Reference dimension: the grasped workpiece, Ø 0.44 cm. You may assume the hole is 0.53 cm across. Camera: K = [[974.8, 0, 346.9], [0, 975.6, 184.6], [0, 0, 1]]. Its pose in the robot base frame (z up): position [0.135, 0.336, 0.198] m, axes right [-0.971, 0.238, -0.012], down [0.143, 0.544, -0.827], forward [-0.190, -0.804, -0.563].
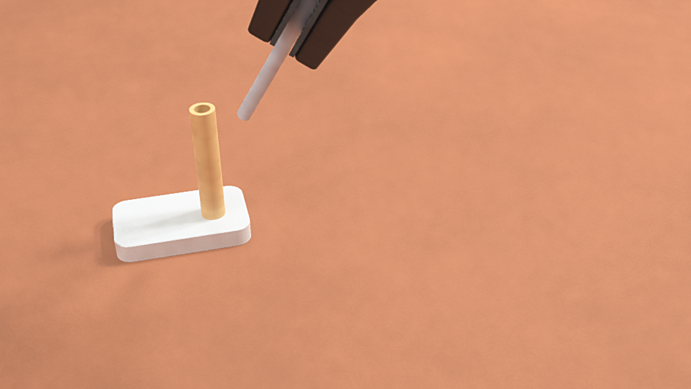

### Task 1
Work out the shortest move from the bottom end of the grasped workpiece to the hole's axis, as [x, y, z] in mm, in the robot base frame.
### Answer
[11.8, -9.4, 0.0]
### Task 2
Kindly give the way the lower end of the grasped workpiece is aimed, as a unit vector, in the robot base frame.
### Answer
[0.34, -0.41, -0.85]
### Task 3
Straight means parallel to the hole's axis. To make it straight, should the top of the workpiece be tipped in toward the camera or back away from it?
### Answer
It should be tipped 24.0 degrees back away from the camera.
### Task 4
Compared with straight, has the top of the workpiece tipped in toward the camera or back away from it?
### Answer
It has tipped 24.0 degrees in toward the camera.
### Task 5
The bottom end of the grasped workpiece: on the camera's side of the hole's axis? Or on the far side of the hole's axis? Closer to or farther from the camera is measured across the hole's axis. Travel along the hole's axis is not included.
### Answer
Camera's side
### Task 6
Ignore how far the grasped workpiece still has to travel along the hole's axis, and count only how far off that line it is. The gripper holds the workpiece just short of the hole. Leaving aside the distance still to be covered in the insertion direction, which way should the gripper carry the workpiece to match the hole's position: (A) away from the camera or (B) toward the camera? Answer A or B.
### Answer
A
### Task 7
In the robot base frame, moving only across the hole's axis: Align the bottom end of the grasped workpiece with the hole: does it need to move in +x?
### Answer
Yes
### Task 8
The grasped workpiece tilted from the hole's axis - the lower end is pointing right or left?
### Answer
Left
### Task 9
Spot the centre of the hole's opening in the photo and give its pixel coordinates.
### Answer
(202,108)
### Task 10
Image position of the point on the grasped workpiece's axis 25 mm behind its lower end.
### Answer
(272,64)
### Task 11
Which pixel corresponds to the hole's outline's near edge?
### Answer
(202,112)
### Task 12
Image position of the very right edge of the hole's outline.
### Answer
(210,108)
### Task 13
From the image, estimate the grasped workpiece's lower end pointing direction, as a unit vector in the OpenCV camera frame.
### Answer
[-0.41, 0.53, 0.74]
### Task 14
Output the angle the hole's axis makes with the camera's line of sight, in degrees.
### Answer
60.7
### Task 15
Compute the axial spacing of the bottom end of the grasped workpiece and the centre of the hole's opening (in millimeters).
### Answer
1.3
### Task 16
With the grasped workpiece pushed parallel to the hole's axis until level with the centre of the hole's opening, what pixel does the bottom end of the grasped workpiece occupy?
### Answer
(244,118)
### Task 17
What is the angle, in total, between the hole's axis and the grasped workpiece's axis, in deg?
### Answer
31.9
